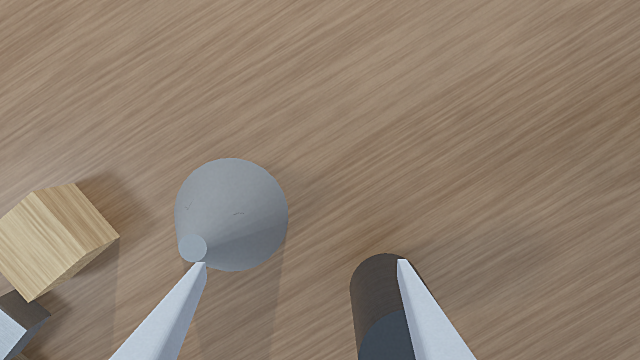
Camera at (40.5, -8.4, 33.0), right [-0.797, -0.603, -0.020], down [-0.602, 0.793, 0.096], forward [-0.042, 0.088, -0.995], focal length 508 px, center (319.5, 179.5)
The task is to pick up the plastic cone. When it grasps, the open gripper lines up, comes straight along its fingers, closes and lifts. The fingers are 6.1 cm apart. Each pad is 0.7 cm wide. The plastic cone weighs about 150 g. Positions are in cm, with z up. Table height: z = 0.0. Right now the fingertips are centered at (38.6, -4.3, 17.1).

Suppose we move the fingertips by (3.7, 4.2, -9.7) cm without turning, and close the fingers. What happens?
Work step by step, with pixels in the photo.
Open fingertips: (146, 240) and (264, 238)
Their height above the table: 7.5 cm
Way in: clear.
The fingers overlap it by 2.1 cm from their tips.
Width at the pads: 2.6 cm
Once gripped, the pads press on it about 20° from head-on.
Weight: about 150 g
Center of mass: (221, 223)
The pads can hold that.
Answer: It's held firmly, and lifts cleanly.
